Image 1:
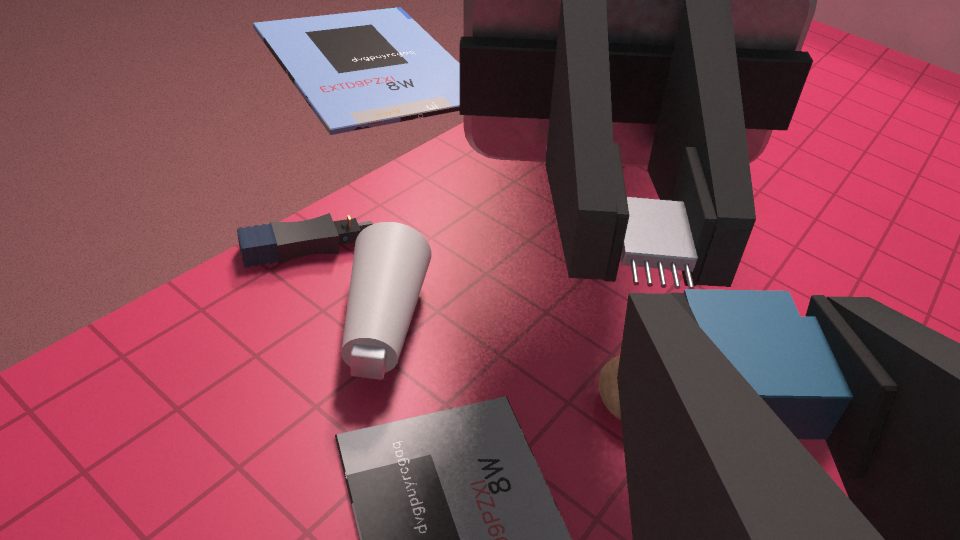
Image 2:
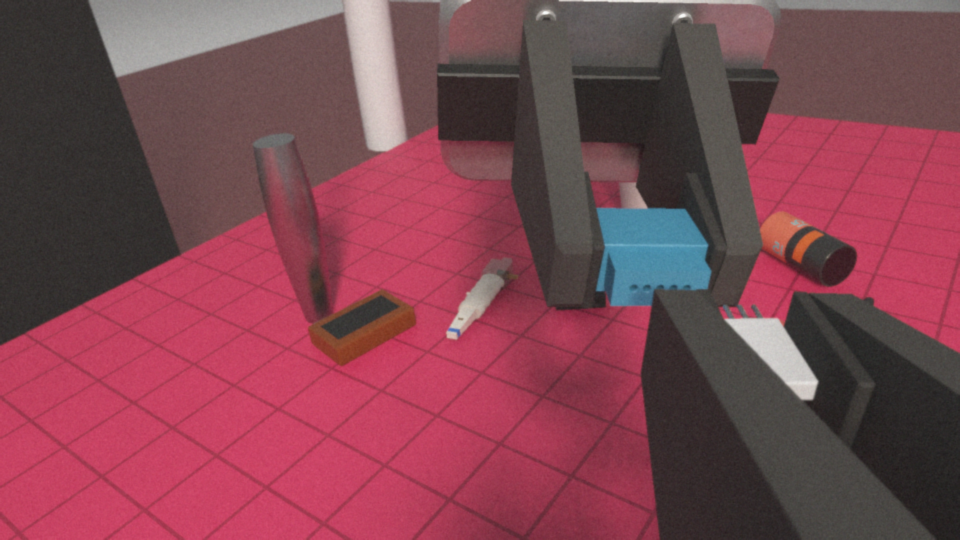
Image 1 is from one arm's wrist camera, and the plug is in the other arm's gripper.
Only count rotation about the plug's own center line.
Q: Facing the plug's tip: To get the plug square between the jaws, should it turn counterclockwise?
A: yes

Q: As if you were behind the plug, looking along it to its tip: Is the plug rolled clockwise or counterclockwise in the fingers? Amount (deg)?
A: 3 degrees counterclockwise

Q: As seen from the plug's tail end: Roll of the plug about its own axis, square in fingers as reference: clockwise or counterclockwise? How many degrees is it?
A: 3 degrees counterclockwise
